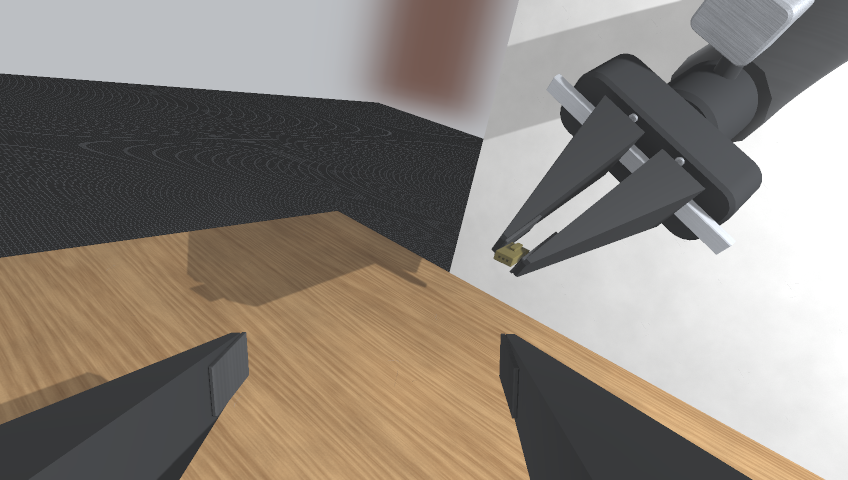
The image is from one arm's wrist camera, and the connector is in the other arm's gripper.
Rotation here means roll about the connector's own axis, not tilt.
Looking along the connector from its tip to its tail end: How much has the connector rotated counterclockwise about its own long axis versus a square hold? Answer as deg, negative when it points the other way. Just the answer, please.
24
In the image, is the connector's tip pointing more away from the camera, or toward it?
toward
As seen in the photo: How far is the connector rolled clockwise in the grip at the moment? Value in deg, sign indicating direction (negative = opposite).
-24
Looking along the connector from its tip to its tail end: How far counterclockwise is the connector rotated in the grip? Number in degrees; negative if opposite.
24
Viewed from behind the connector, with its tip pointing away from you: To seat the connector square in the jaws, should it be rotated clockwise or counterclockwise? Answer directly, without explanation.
counterclockwise
